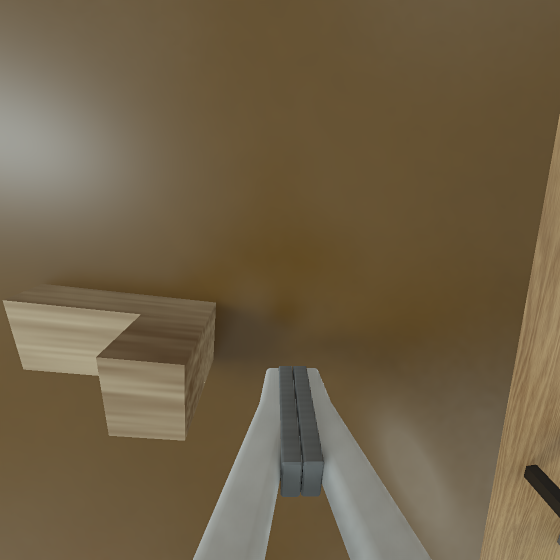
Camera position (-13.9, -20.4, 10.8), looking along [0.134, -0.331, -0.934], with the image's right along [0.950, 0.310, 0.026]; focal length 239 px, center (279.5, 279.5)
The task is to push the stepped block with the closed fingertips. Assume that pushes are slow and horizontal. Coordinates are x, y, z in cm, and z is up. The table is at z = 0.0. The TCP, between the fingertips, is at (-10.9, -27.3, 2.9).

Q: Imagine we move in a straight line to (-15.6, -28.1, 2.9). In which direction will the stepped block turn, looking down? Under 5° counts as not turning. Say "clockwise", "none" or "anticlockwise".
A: none

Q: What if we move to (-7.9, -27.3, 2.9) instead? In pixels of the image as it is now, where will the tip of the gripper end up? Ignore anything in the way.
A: (357, 394)

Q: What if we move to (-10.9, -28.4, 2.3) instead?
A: (282, 389)
